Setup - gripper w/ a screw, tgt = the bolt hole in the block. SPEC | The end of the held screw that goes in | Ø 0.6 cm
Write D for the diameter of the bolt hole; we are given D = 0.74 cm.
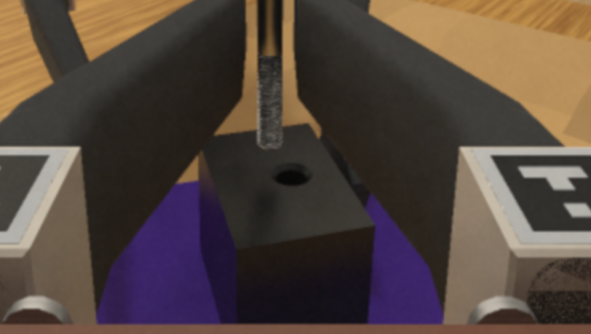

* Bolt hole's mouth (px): [291, 174]
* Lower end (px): [269, 143]
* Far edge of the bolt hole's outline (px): [291, 165]
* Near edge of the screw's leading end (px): [269, 150]
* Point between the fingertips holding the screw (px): [269, 6]
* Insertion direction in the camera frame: [-0.01, 0.94, 0.34]
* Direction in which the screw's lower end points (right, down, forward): [0.00, 0.95, 0.32]
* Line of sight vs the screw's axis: 60.0°
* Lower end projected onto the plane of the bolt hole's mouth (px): [269, 171]
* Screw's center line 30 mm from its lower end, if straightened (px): [271, 24]

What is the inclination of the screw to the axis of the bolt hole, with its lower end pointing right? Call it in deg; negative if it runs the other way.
+0.7

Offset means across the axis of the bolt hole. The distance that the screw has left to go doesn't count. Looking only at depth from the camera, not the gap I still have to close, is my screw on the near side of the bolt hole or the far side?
It's on the far side.

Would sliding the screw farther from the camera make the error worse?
Yes

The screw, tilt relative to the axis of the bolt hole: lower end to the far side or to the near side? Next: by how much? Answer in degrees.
Near side, 1.4°

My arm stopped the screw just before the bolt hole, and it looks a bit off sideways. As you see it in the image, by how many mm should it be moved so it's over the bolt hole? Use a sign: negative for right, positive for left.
-5.2 mm

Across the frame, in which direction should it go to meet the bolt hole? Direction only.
right
